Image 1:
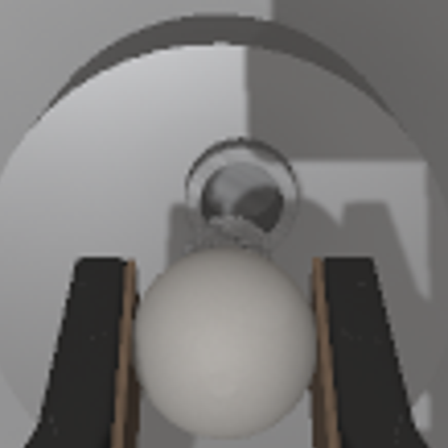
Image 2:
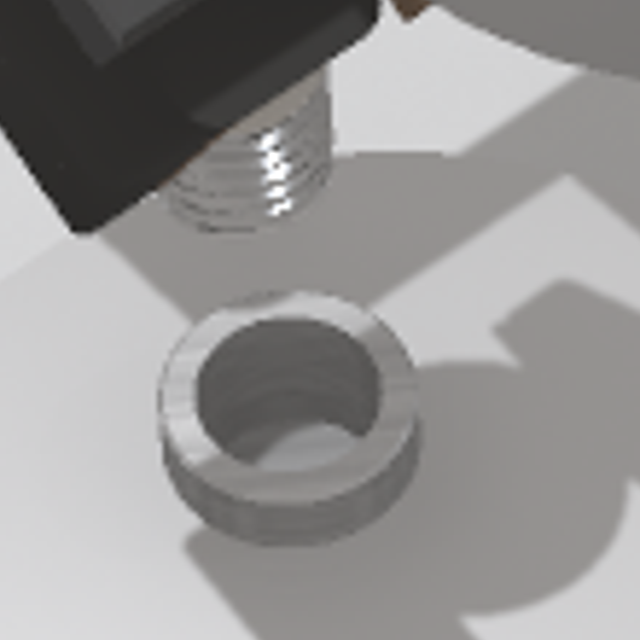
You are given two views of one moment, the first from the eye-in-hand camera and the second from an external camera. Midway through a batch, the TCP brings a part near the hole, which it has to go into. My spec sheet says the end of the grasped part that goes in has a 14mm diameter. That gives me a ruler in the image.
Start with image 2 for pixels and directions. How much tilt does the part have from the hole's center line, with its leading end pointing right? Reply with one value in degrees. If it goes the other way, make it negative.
1
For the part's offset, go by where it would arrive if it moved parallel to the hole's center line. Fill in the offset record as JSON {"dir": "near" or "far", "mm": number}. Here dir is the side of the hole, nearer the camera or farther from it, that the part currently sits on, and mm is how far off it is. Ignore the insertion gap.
{"dir": "near", "mm": 1.1}
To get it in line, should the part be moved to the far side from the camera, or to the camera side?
To the far side from the camera, 1.1 mm.
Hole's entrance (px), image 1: (241, 202)
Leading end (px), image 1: (228, 260)
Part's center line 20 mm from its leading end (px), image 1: (225, 314)
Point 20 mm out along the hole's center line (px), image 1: (243, 239)
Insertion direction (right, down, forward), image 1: [0.03, -0.20, 0.98]
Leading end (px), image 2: (241, 167)
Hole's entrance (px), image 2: (288, 393)
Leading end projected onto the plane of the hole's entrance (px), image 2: (260, 407)
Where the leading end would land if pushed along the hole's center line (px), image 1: (227, 201)
